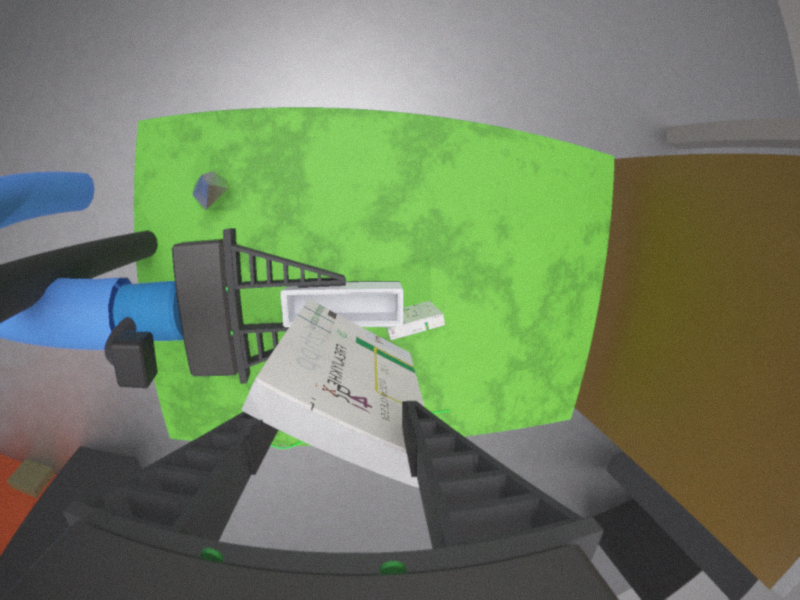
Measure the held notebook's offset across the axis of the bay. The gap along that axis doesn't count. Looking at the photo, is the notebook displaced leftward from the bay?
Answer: No
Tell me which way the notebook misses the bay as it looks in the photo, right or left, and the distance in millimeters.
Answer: Right, 13 millimeters
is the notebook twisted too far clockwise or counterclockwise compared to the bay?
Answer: clockwise
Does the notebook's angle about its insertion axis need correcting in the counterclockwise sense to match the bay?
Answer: Yes.
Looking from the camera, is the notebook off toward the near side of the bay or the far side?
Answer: Far side
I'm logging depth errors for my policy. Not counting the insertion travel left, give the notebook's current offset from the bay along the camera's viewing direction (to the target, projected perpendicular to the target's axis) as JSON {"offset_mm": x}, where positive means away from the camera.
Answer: {"offset_mm": 10}
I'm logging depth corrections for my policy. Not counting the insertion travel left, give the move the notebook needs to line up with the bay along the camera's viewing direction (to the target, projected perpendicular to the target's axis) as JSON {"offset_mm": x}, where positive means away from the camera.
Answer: {"offset_mm": -10}
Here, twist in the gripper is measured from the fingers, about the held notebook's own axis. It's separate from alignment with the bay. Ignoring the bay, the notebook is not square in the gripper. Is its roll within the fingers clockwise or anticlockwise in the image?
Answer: Clockwise
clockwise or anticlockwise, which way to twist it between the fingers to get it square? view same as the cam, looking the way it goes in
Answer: anticlockwise
